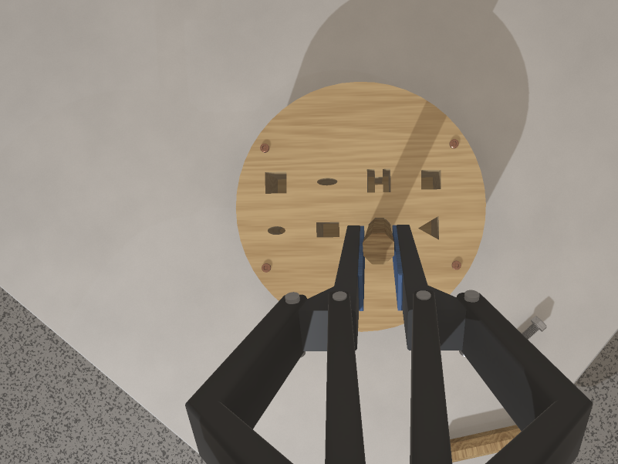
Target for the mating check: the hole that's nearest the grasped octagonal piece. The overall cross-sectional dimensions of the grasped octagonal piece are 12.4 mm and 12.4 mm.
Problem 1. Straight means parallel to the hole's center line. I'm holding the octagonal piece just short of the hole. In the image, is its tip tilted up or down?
Up
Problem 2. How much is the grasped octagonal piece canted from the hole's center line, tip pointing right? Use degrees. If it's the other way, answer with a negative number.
+1
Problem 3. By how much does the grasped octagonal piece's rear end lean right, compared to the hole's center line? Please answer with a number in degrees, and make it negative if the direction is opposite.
-1
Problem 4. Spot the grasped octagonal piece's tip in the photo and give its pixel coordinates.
[379, 228]
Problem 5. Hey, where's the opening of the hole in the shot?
[379, 228]
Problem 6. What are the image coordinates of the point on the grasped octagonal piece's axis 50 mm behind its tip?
[379, 240]
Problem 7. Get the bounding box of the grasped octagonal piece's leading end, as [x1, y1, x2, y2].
[368, 218, 390, 239]
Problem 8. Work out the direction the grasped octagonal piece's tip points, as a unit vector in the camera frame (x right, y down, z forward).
[0.05, -0.10, 0.99]
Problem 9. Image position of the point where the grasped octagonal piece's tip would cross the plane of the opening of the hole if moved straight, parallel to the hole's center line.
[379, 228]
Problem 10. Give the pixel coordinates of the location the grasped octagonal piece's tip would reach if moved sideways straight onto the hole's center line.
[379, 228]
